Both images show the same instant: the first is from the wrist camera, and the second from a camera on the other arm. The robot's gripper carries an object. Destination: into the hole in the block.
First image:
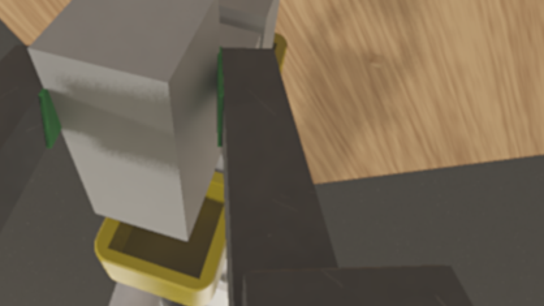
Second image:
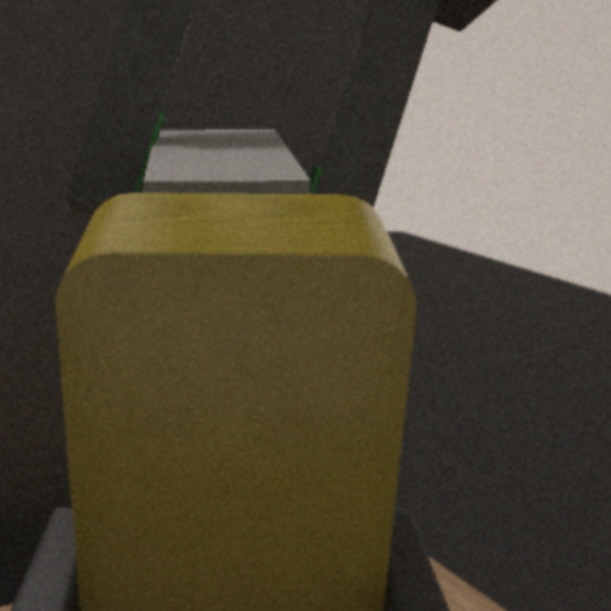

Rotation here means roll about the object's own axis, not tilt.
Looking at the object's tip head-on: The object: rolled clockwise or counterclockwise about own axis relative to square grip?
Counterclockwise

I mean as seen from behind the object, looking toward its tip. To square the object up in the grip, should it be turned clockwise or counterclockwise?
Counterclockwise

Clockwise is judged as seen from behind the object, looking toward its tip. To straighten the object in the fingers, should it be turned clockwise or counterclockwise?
Counterclockwise
